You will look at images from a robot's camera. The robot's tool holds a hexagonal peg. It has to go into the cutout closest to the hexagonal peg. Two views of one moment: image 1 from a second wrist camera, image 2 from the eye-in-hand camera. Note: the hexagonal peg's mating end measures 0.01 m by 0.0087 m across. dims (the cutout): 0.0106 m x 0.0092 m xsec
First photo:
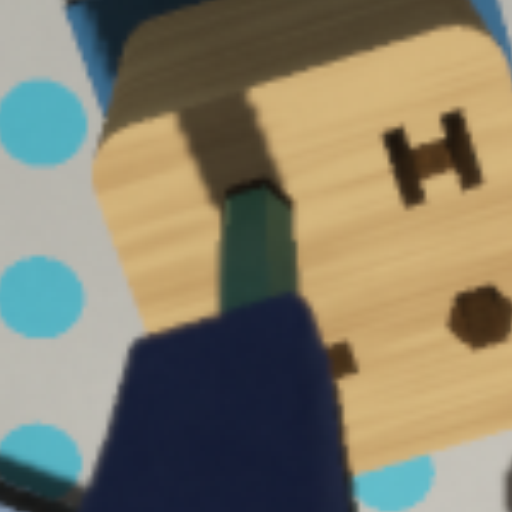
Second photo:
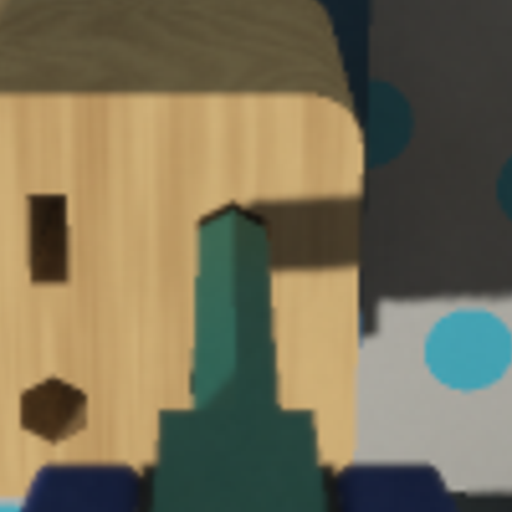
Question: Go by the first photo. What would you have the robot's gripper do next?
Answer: It's lined up and straight, so guide it straight in.
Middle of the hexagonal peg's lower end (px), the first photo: [255, 222]
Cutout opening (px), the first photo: [257, 213]
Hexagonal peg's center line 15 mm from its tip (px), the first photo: [257, 265]
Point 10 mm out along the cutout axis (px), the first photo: [258, 239]
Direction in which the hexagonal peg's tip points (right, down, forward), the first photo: [-0.02, -0.27, 0.96]
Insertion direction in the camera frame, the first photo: [-0.02, -0.27, 0.96]
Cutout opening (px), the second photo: [231, 239]
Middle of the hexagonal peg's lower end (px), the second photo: [232, 248]
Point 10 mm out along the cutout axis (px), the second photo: [232, 268]
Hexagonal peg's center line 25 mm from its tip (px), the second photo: [233, 328]
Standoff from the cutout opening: 3.6 mm
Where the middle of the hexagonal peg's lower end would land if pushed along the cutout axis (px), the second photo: [231, 238]
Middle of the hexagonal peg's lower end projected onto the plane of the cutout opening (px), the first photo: [255, 213]
